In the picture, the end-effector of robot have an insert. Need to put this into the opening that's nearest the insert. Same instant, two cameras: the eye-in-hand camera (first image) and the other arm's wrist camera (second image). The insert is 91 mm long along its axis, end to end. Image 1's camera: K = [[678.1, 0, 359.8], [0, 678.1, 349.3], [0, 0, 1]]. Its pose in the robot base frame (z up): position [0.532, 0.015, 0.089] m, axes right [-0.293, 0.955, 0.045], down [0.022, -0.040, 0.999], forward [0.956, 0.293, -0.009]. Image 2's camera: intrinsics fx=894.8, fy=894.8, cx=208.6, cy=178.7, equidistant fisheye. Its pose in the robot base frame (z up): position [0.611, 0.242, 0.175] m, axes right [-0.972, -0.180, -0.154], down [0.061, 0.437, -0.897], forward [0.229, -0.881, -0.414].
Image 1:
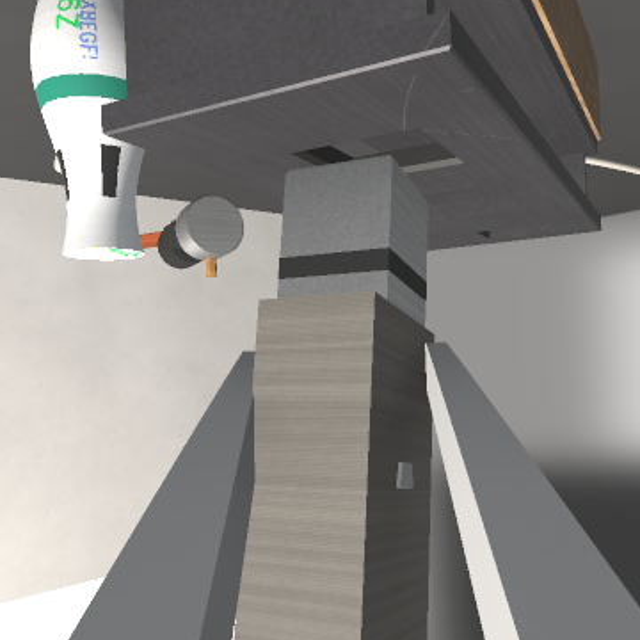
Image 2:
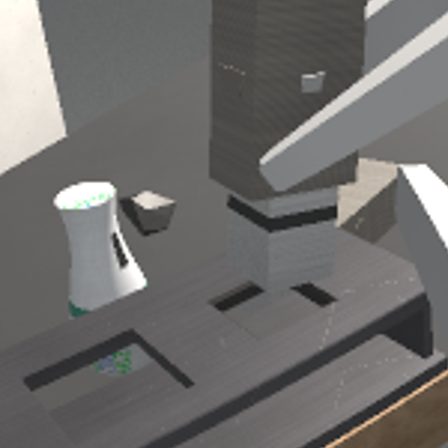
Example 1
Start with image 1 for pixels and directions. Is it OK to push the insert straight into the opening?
Not yet. Swing the insert's tail end 5° to the right and 10° further from the camera, pivoting on its tip. Roll it 3° anticlockwise, as seen from its tail end. Move the insert 4.0 mm to the right and 3.5 mm further from the camera. Then guide it straight in.
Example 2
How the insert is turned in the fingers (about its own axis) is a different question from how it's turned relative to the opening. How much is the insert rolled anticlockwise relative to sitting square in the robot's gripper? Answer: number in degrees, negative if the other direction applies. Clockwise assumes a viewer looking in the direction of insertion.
24
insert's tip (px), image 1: (360, 185)
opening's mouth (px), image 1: (381, 158)
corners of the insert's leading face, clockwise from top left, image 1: (289, 170), (390, 154), (425, 199), (335, 210)
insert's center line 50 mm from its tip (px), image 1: (346, 471)
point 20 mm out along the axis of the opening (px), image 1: (386, 268)
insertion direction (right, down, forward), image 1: [-0.04, -1.00, 0.01]
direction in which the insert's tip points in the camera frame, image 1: [0.04, -0.98, 0.18]
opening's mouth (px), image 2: (271, 300)
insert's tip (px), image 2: (279, 271)
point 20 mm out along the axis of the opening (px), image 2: (261, 231)
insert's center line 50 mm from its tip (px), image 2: (286, 75)
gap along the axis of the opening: 5.6 mm
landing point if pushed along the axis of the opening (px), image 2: (281, 289)
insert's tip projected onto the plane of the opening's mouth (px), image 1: (358, 153)
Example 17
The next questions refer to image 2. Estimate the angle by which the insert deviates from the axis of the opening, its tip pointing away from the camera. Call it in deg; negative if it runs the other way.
-6
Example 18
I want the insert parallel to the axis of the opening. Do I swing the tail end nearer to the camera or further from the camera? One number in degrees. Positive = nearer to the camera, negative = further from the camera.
6
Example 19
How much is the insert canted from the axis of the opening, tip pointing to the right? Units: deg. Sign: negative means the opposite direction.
-10
